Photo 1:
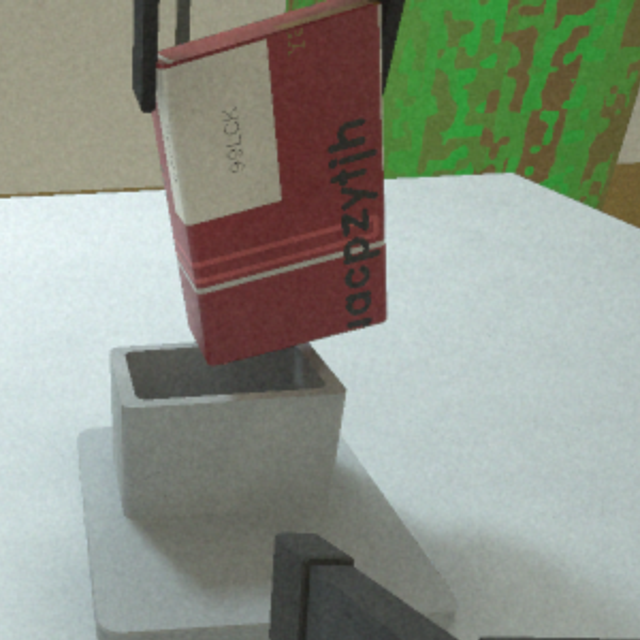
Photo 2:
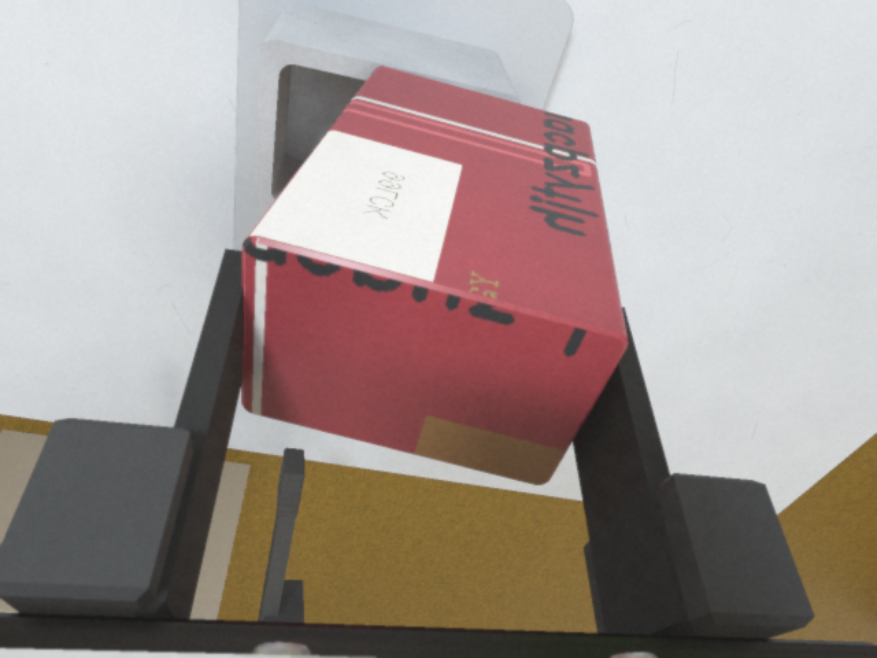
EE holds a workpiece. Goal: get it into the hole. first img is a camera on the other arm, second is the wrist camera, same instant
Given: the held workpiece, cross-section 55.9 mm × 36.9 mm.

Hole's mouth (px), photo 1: (219, 368)
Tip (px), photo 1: (281, 324)
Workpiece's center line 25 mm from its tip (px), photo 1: (274, 249)
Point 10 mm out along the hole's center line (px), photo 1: (221, 339)
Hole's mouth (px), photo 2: (381, 158)
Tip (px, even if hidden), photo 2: (466, 162)
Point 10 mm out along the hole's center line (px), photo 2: (381, 174)
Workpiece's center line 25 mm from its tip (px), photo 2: (456, 204)
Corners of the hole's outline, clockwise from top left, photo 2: (279, 61), (502, 111), (463, 236), (270, 201)
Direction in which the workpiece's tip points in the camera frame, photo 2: [0.13, -0.63, 0.77]
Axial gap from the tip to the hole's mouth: 10.5 mm
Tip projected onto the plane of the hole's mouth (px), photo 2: (462, 145)
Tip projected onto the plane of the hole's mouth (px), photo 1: (278, 354)

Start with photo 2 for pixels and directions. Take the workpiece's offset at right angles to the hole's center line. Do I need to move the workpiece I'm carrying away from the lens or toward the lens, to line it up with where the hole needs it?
I need to move it away from the lens.

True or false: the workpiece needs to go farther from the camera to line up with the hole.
True

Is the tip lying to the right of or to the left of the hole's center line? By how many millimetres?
23.0 mm right

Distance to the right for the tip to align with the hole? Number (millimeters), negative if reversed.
-23.0

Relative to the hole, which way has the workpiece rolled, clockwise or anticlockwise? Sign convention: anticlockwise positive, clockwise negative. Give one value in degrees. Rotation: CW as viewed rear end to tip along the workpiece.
+1

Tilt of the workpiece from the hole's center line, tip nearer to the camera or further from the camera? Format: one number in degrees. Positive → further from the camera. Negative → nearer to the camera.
+3

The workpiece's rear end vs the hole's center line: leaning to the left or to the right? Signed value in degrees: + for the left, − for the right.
+11

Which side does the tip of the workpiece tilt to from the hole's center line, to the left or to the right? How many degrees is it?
11 degrees right

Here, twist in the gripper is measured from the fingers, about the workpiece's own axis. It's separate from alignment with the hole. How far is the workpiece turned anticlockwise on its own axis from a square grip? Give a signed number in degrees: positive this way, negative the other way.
0
